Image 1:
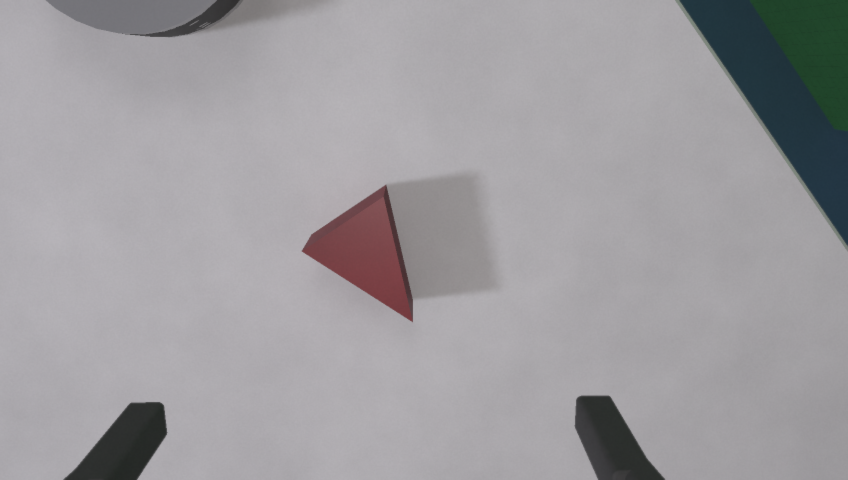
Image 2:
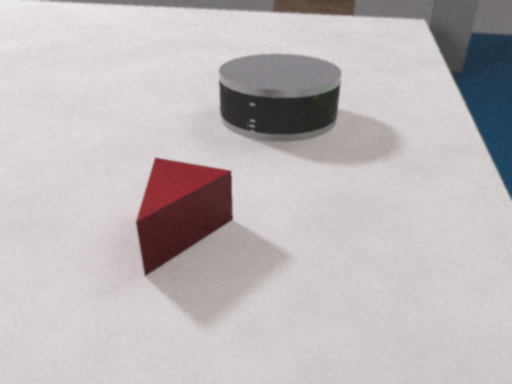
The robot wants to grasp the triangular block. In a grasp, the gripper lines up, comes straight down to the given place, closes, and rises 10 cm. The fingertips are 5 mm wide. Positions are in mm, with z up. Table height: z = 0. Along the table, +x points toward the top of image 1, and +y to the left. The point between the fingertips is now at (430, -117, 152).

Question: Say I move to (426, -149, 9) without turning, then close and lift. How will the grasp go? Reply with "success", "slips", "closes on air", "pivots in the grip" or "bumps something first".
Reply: bumps something first

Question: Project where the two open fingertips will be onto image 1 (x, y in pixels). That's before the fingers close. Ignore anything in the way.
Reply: (361, 254) and (571, 251)

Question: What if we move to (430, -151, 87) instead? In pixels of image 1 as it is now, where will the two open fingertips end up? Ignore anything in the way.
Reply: (349, 311) and (634, 308)

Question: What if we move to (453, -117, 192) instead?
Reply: (56, 417) and (645, 408)
